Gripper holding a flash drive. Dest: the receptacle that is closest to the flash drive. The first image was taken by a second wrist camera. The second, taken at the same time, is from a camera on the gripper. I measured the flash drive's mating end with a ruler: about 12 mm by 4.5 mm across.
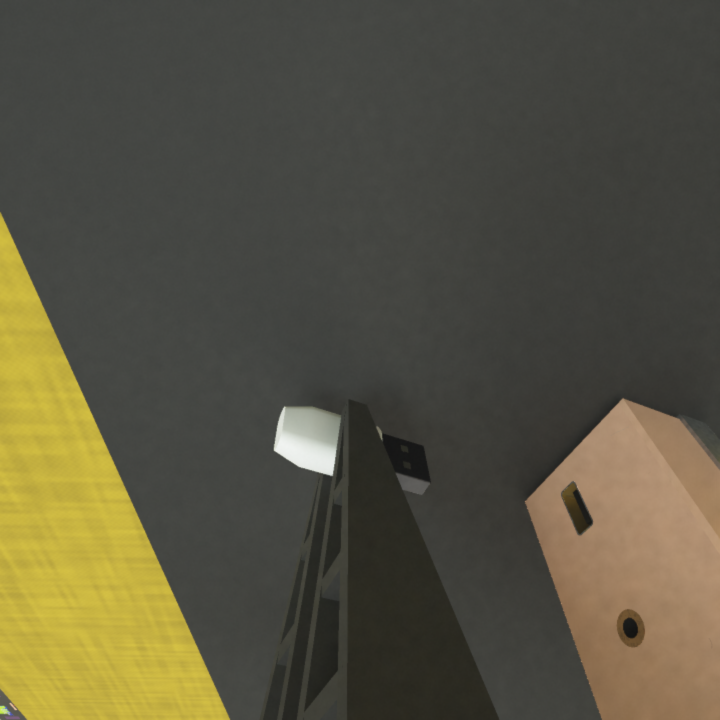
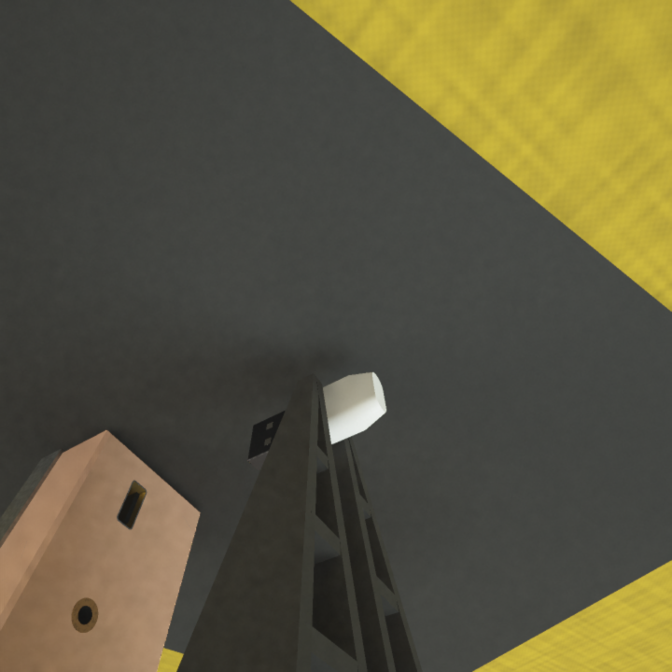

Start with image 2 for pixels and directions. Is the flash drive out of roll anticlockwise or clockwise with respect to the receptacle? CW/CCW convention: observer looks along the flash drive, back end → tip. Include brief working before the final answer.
Across its tip, its midline runs from (249, 442) to (260, 452)
Matched to the receptacle, that would run from (249, 441) to (260, 452)
So it's rolled about 2° anticlockwise
Answer: anticlockwise
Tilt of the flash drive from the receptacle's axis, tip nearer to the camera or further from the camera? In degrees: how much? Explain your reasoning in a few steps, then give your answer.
Tip at (255, 447)
30 mm back along its center line: (359, 400)
If it were straight, that would be at (359, 400)
The difference has a component of 0.0 px further from the camera
At about 1.14 px/mm, that's 0.0 / 1.14 = 0.0 mm
Its back end leans asin(0.0 / 30) = 0° that way
Answer: 0°
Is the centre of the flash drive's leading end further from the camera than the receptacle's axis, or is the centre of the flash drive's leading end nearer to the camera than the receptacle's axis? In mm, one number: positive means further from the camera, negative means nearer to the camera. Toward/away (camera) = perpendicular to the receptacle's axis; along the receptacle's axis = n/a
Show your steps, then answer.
Image 2: tip at (255, 447), receptacle at (132, 504)
Image 1: tip at (423, 469), receptacle at (576, 507)
Let g be the gap along the axis, d the offset away from image 2's camera, and s the offset downward in image 2
s ≈ -0.4 mm
In image 2 it looks 30.2 mm out along the axis: 0.73 g + 0.69 d = 30.2
In image 1 it looks 1.6 mm across the axis (down is positive): -0.98 d - 0.18 s = 1.6
Solving: g = 42.8 mm, d = -1.6 mm
Answer: -1.6
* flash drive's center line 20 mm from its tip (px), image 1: (344, 446)
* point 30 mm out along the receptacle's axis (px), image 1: (473, 477)
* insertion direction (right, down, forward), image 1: [0.92, 0.31, 0.23]
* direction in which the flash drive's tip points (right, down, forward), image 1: [0.92, 0.31, 0.23]
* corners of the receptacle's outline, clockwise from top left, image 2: (133, 480), (146, 491), (130, 529), (116, 518)
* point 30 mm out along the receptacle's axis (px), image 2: (217, 465)
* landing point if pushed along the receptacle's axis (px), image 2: (127, 504)
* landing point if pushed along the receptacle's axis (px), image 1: (574, 514)
